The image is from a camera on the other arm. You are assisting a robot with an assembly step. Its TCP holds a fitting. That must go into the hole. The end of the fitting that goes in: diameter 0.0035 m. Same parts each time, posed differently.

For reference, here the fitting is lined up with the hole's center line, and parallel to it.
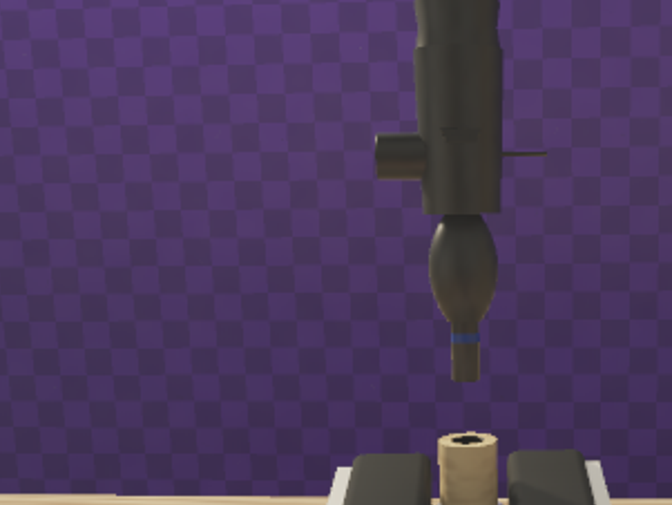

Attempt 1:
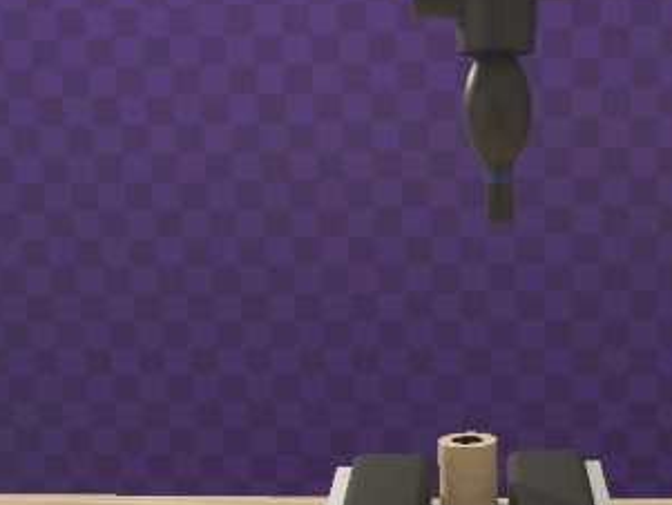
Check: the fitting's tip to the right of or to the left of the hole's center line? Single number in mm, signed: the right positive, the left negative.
5

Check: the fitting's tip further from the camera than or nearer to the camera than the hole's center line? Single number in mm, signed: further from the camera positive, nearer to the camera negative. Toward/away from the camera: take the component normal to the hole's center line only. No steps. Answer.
5

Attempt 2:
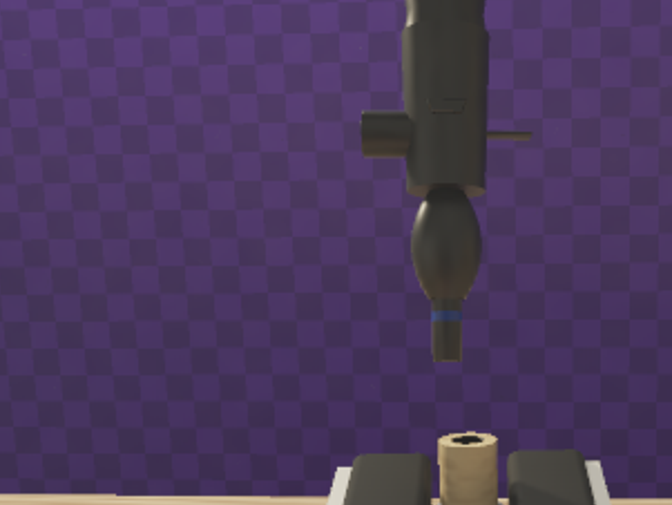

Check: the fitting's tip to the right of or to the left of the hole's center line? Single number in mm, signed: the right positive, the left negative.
-2

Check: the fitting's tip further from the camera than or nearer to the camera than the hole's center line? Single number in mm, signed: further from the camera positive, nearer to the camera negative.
-4

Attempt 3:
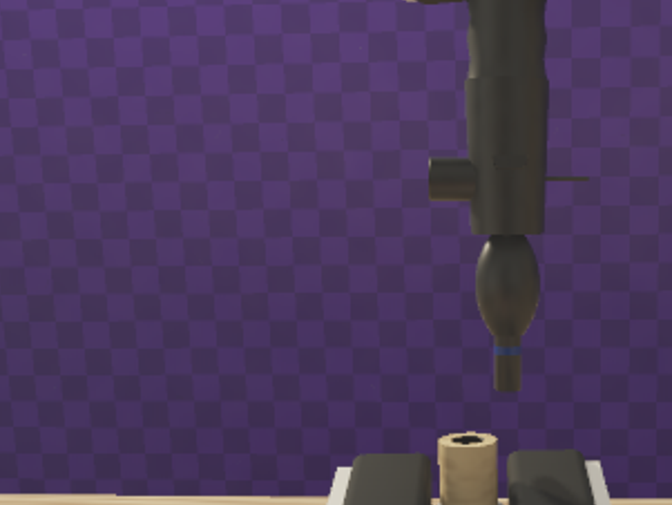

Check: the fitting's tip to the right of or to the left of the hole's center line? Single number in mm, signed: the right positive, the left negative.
5

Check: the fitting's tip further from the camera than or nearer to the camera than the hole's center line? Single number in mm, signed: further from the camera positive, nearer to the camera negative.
7

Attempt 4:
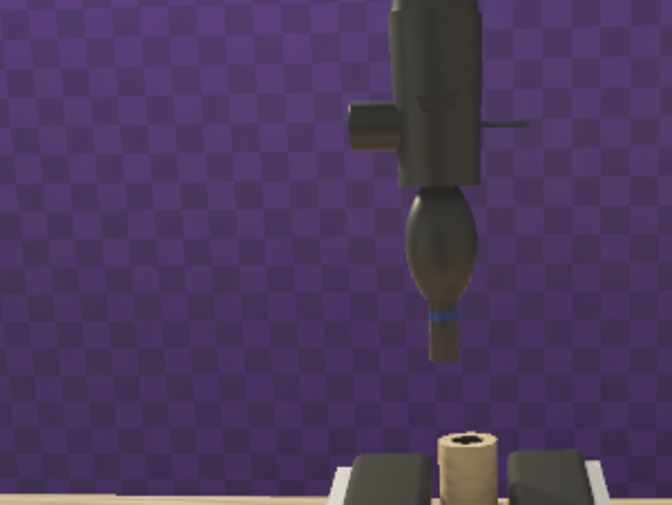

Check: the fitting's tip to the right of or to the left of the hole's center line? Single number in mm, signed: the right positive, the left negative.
-3

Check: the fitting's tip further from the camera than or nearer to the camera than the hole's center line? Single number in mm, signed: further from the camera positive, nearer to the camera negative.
-4

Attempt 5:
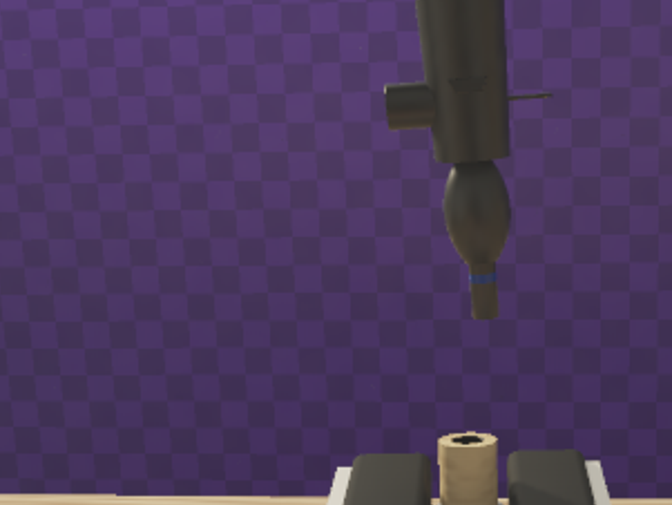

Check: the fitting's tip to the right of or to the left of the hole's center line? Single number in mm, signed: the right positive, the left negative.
3

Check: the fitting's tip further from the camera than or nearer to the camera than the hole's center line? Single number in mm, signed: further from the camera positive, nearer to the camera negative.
7

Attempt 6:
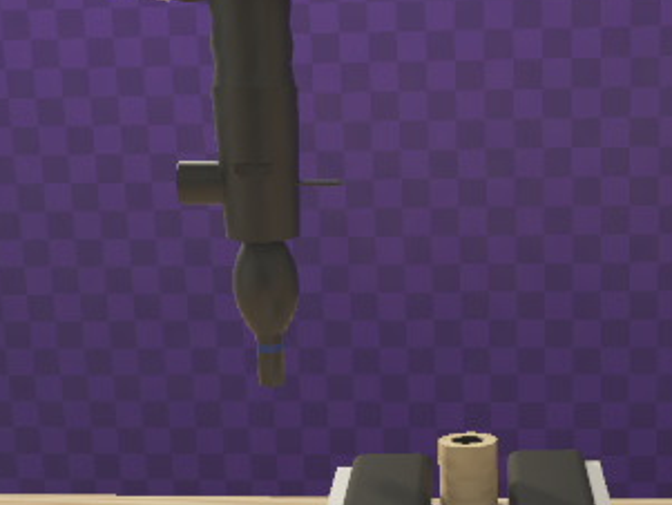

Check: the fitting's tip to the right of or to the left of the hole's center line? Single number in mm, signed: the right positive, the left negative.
-25

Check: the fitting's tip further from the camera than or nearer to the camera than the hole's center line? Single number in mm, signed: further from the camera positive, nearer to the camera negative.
17

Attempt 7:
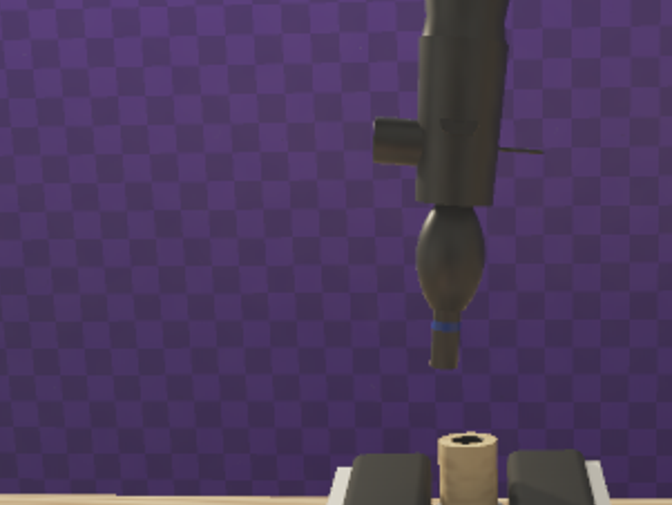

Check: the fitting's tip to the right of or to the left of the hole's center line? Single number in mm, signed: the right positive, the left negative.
-3

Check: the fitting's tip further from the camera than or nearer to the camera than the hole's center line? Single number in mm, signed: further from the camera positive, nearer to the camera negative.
3
